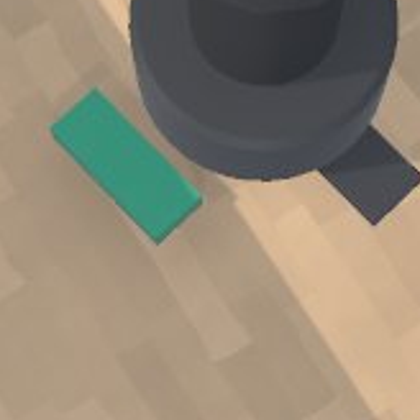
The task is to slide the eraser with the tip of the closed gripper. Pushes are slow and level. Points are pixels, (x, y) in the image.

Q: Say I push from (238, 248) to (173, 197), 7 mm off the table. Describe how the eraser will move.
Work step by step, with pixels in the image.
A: In the image, it goes mostly left.
The center of mass is at (126, 166).
The push's line passes through the center of mass.
Pushing left, through the center of mass, slides it with almost no turn.
Answer: It slides along with almost no turn.
